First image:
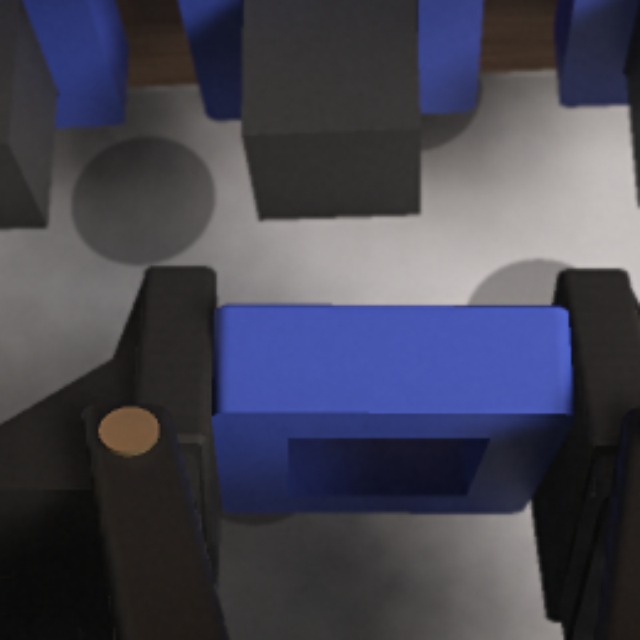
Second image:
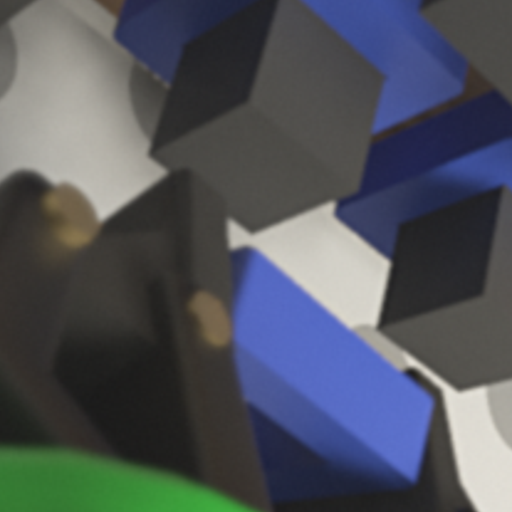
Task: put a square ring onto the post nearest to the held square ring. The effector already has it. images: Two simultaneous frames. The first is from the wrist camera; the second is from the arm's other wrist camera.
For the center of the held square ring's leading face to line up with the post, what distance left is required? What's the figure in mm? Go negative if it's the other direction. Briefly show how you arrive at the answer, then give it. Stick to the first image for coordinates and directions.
Leading end at (380, 368), post at (335, 177)
Gap along the axis ≈ 20.4 mm
Pushed straight on, it lands at (376, 171)
Its miss has a component of 41.5 px right
Scale that way ≈ 10.47 px/mm
Offset = 41.5 / 10.47 = 4.0 mm
Answer: 4.0

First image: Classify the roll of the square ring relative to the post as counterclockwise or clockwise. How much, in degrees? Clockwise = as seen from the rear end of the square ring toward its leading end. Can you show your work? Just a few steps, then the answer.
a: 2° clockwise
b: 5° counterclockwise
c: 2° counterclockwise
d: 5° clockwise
Across its leading end, its midline runs from (219, 367) to (541, 369)
Matched to the post, that would run from (220, 372) to (543, 364)
So it's rolled about 5° clockwise
Answer: d

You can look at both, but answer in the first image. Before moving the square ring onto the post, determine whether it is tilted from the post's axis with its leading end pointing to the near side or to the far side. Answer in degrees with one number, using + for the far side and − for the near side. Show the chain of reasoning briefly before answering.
Leading end at (380, 368)
10 mm back along its center line: (382, 474)
If it were straight, that would be at (382, 473)
The difference has a component of 1.0 px to the far side
At about 3.67 px/mm, that's 1.0 / 3.67 = 0.3 mm
Its rear end leans asin(0.3 / 10) = 2° that way, so its leading end points to the near side
Answer: -2
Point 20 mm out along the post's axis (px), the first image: (337, 369)
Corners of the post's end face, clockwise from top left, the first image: (241, 135), (421, 128), (420, 215), (258, 221)
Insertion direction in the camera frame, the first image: [0.00, -0.93, 0.36]
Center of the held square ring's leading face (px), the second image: (237, 350)
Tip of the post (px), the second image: (250, 173)
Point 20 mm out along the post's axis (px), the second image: (205, 329)
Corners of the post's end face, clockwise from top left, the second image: (146, 155), (249, 101), (357, 191), (251, 235)
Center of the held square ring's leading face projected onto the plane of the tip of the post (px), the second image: (281, 191)
